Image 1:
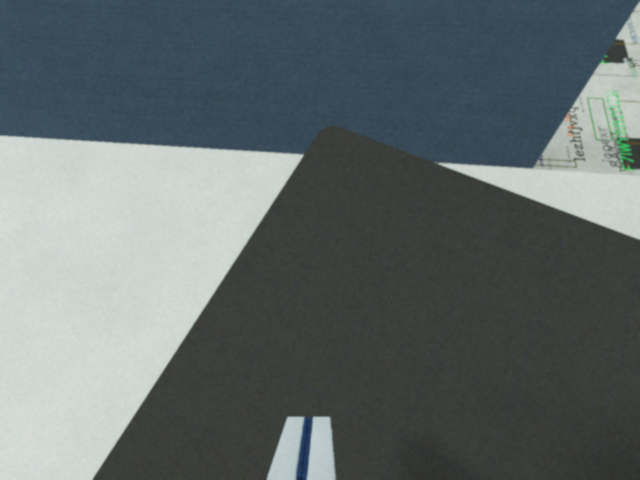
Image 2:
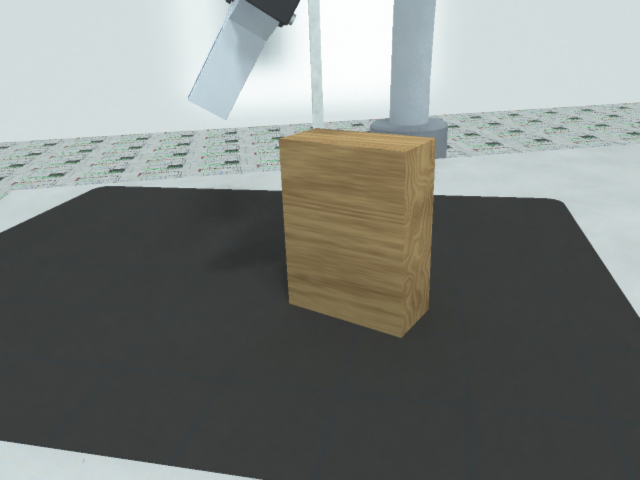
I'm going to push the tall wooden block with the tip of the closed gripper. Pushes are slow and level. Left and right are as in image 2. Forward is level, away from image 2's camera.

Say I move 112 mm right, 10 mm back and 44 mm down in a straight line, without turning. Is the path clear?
No
